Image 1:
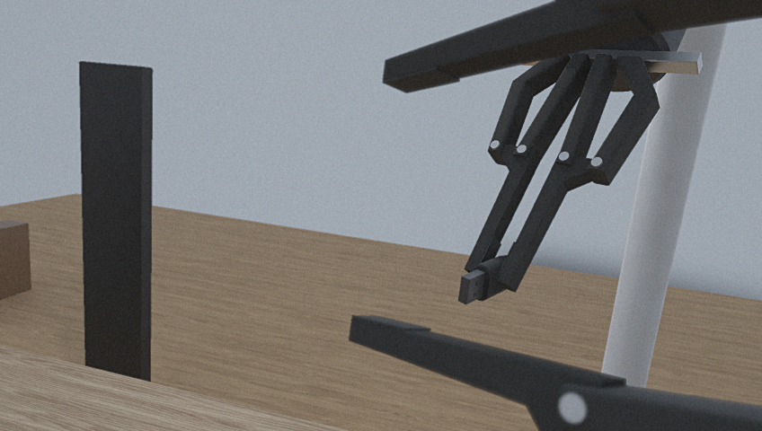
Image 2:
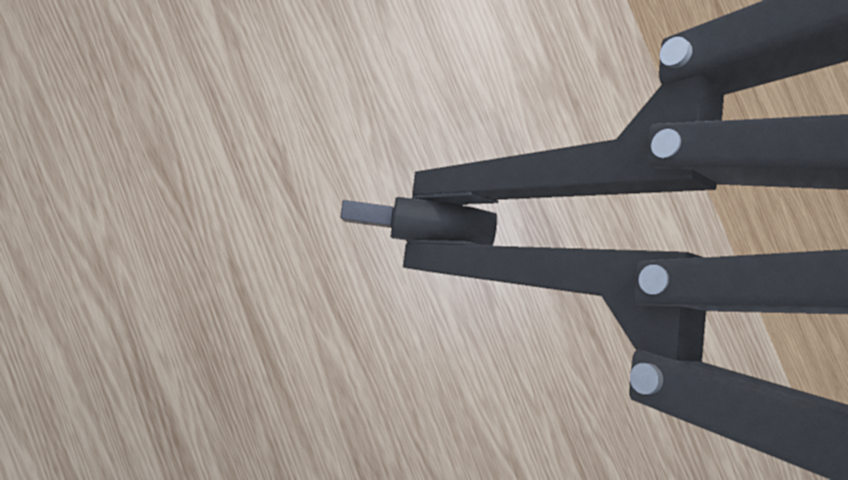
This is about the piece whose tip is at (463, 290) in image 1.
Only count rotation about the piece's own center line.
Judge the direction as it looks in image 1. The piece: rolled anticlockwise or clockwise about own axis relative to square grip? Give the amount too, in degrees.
3° clockwise
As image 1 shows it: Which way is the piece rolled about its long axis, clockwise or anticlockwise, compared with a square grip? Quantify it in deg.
3° clockwise
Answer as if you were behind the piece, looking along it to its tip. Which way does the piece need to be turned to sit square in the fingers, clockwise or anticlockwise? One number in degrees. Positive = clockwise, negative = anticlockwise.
3
